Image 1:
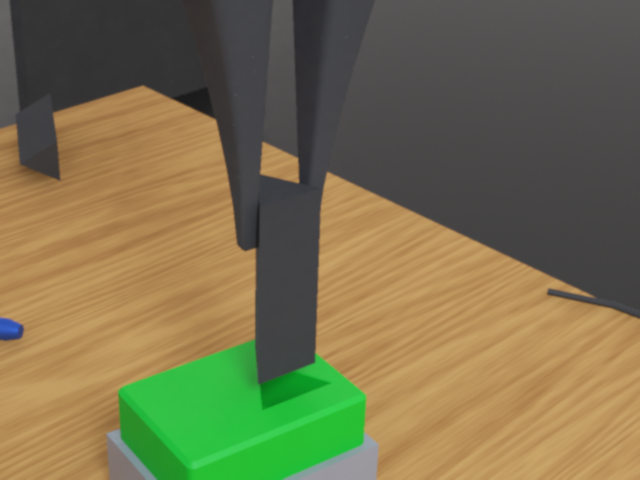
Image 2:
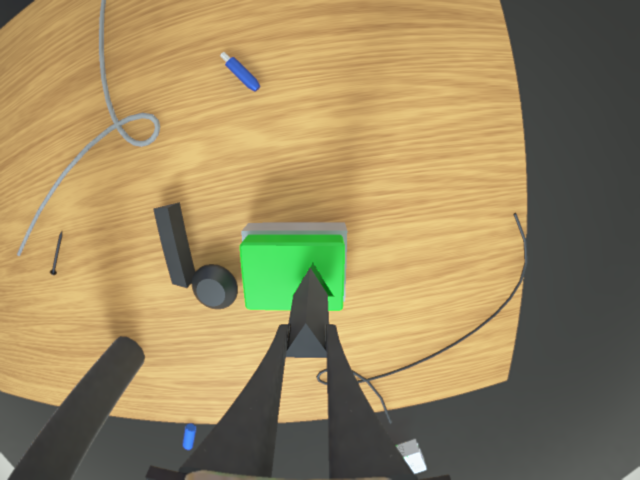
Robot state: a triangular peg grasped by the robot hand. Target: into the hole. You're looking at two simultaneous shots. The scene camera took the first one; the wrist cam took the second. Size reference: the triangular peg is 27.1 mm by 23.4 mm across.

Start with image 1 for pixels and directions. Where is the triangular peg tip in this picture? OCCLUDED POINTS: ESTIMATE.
(276, 364)
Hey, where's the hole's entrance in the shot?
(284, 383)
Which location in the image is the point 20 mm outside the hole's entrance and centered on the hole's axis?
(285, 341)
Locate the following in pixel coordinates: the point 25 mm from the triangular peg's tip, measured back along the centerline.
(277, 310)
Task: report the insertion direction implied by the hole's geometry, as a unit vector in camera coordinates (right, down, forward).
[-0.03, 0.87, 0.48]
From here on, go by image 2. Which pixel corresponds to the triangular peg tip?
(310, 286)
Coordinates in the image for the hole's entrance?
(313, 285)
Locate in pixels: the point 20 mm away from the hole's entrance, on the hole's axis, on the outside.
(312, 297)
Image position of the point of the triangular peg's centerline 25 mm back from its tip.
(309, 301)
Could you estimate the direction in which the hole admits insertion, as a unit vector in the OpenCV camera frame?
[0.00, -0.29, 0.96]
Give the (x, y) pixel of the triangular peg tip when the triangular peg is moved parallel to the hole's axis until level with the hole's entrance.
(310, 281)
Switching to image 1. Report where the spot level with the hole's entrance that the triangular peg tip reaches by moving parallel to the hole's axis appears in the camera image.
(275, 381)
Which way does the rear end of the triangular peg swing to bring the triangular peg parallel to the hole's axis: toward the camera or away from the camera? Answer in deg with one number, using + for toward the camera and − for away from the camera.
0
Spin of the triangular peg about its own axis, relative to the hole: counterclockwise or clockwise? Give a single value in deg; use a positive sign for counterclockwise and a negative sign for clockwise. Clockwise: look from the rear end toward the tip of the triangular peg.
0
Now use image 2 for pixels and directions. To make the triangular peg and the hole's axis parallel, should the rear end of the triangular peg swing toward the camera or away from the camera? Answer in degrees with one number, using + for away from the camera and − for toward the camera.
0
